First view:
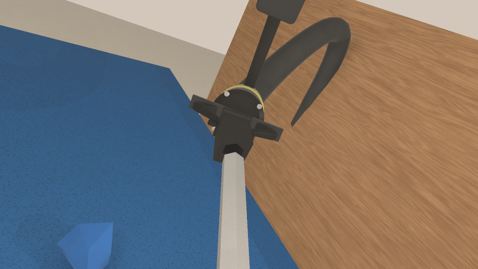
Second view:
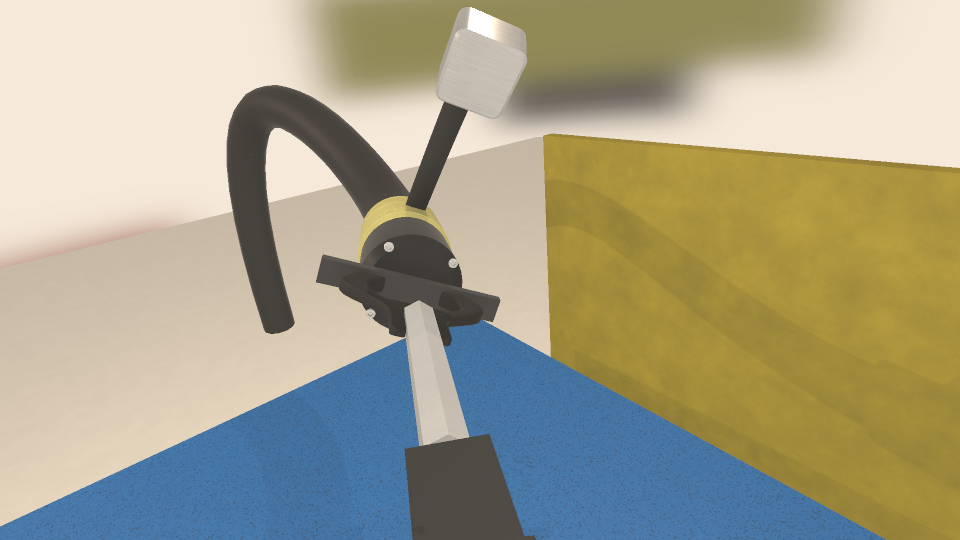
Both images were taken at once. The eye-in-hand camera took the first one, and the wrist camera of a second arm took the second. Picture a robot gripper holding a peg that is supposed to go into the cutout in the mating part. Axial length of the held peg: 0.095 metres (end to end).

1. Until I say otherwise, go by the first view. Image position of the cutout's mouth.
[232, 152]

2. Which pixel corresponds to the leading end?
[232, 159]

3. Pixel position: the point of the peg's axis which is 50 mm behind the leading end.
[232, 229]

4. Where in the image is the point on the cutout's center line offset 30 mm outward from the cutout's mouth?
[233, 184]

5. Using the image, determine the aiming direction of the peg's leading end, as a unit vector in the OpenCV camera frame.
[-0.02, -0.59, 0.81]

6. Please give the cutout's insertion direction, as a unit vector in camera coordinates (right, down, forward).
[-0.04, -0.56, 0.83]

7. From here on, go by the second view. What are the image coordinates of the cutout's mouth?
[450, 478]

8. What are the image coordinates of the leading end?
[446, 455]

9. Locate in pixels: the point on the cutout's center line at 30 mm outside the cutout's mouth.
[436, 406]

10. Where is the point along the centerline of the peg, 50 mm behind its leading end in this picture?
[428, 363]

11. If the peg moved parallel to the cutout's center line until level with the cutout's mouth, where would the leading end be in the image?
[451, 478]

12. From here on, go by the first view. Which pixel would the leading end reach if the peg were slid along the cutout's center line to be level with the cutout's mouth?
[232, 152]

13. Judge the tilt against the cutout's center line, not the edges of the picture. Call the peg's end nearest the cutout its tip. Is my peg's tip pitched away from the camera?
No.

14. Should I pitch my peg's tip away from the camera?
Yes.

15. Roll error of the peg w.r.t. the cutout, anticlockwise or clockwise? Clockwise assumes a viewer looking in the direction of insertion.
Anticlockwise

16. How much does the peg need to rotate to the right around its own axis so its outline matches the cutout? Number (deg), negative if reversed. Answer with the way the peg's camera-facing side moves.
8

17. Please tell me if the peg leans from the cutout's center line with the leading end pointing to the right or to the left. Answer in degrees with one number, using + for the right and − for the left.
1

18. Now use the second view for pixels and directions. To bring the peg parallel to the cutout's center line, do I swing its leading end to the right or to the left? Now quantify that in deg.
0 deg
